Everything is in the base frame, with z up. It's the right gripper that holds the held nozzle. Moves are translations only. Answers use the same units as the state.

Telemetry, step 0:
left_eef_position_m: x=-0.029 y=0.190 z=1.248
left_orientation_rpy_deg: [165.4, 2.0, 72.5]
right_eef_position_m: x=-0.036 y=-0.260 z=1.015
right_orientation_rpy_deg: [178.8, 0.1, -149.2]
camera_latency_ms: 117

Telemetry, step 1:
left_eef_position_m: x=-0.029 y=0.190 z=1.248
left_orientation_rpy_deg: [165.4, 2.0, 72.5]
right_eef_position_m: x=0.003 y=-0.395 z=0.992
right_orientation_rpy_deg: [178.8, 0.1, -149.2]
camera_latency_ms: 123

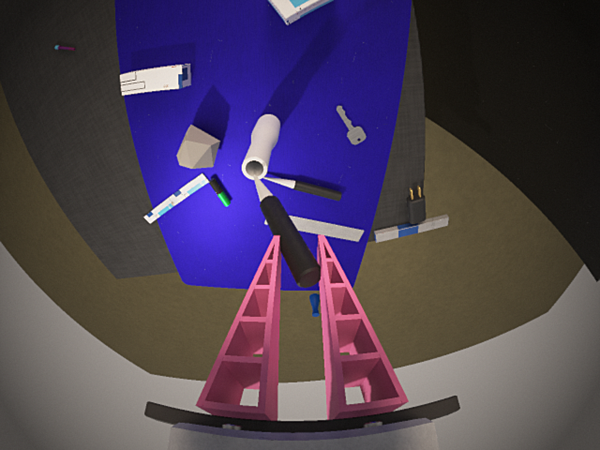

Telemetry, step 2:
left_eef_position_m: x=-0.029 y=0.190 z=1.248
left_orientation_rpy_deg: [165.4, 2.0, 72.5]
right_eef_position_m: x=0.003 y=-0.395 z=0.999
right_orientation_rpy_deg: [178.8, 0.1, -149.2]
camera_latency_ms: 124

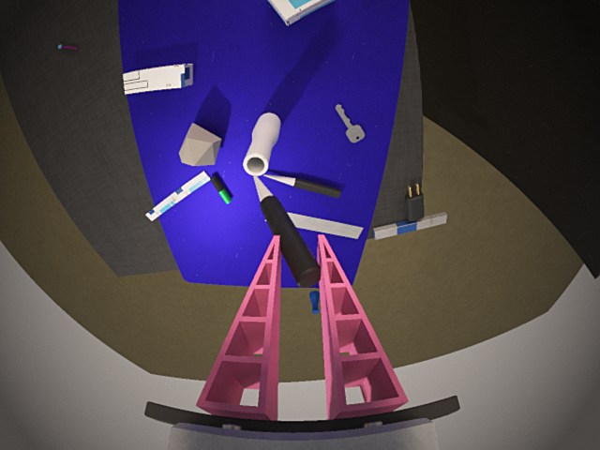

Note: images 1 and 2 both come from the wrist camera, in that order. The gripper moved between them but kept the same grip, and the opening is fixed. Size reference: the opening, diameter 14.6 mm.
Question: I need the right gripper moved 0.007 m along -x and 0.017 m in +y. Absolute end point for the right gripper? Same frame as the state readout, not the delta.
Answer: x=-0.004 y=-0.378 z=0.999
